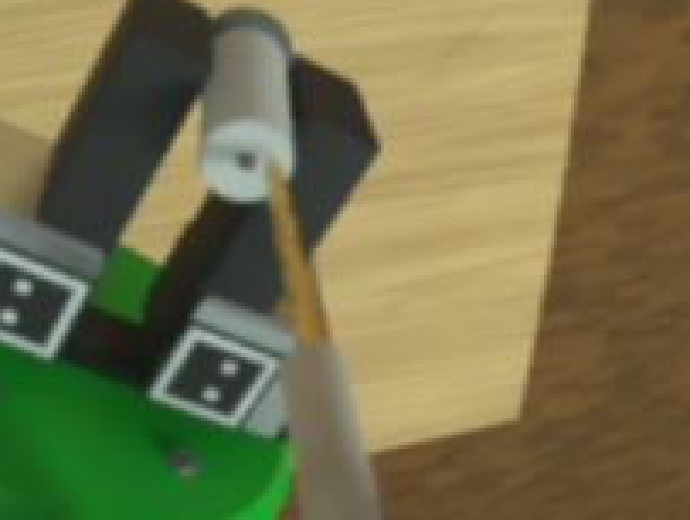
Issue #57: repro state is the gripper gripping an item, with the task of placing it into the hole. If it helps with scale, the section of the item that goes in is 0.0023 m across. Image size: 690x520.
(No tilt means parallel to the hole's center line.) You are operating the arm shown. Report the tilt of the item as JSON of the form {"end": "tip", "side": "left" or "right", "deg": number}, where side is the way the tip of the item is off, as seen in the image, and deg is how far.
{"end": "tip", "side": "left", "deg": 4}
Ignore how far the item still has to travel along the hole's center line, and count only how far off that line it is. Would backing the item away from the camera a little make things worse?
No
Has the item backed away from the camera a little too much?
No
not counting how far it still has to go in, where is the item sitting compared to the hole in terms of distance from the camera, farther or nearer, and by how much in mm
nearer, 1 mm
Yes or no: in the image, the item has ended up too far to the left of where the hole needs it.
No
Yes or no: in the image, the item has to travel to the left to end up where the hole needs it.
Yes
